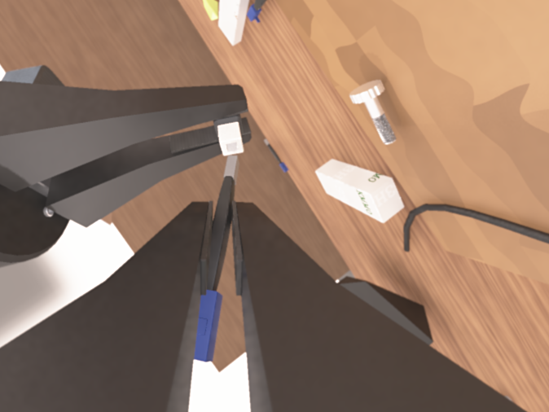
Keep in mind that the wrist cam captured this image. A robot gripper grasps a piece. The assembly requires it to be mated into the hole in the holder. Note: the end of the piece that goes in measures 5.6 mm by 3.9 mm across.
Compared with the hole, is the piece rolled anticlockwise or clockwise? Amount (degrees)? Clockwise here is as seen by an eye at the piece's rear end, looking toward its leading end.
Hard to tell from this view: somewhere between 22° clockwise and 8° anticlockwise. A closer look or another angle would help.

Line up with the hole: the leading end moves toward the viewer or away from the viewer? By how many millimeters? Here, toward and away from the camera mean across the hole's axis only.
Toward, 3.8 mm

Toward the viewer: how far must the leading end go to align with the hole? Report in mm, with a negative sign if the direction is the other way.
3.8

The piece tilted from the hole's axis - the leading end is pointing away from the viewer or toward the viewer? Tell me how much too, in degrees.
Away, 2°

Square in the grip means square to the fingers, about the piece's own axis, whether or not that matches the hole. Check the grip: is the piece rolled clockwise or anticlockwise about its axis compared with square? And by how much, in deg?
Can't tell exactly from this view: probably between 10° clockwise and 20° anticlockwise. I'd look again from closer, or from another side.

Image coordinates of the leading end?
(233, 159)

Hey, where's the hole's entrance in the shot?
(232, 147)

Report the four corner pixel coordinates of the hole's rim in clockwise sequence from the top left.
(225, 144), (236, 142), (238, 150), (227, 152)

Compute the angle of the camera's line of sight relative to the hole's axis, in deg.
56°

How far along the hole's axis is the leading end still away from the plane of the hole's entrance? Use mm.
3.2 mm

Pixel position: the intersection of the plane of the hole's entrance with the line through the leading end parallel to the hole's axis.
(232, 152)

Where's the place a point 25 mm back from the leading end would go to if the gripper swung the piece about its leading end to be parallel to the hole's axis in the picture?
(243, 217)

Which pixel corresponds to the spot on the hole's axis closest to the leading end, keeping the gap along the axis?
(233, 153)

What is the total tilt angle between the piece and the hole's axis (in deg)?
16°
